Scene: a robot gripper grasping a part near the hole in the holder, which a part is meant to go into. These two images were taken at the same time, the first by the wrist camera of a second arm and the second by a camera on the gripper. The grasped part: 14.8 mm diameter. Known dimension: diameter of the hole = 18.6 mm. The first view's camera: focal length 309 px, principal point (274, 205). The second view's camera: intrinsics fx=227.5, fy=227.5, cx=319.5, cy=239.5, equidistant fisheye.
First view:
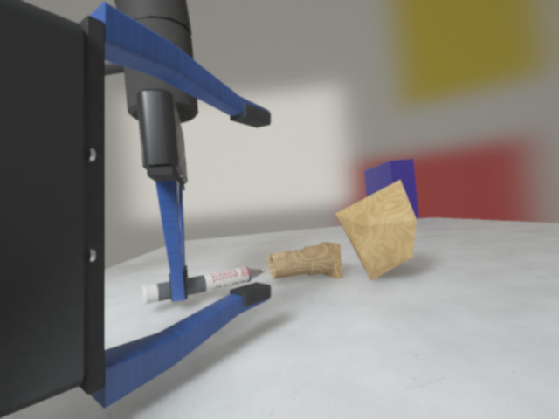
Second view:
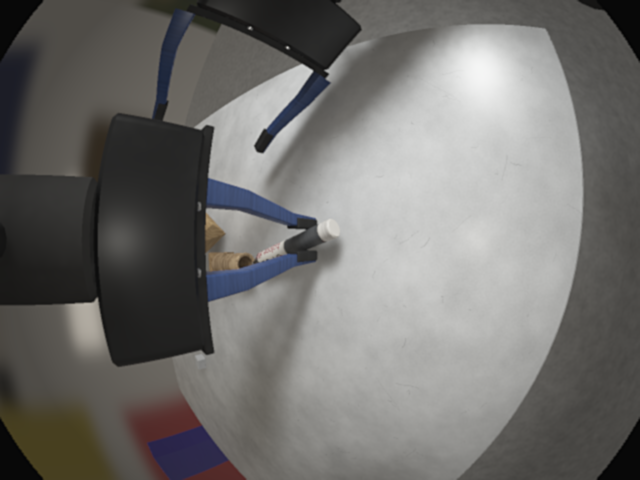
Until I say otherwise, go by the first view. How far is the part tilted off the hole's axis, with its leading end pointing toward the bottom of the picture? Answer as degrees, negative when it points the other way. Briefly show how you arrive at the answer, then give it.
Leading end at (265, 270)
50 mm back along its center line: (217, 280)
If it were straight, that would be at (214, 278)
The difference has a component of 2.2 px toward the bottom of the picture
At about 1.11 px/mm, that's 2.2 / 1.11 = 2.0 mm
Its back end leans asin(2.0 / 50) = 2° that way, so its leading end points toward the top of the picture
Final answer: -2
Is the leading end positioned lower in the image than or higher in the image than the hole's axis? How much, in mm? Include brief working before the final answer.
Leading end at (265, 270), hole at (271, 266)
Gap along the axis ≈ 6.7 mm
Pushed straight in, it lands at (272, 269)
Its miss has a component of 3.7 px toward the bottom of the picture
Scale that way ≈ 1.03 px/mm
Offset = 3.7 / 1.03 = 3.6 mm
Final answer: lower, 3.6 mm
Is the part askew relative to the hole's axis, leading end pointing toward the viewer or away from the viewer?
away
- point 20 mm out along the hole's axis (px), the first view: (252, 269)
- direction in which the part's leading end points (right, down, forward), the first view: [0.86, -0.07, 0.51]
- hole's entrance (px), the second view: (246, 264)
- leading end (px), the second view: (252, 263)
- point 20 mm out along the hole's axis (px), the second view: (256, 264)
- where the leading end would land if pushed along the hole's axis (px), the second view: (249, 263)
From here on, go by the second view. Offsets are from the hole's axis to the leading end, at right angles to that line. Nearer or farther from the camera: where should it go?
nearer
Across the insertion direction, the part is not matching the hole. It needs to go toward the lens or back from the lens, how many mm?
Toward the lens, 3.5 mm.
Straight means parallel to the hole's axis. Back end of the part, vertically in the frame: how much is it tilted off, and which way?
13°, up
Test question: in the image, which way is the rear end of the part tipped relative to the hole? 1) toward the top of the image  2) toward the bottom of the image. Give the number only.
1
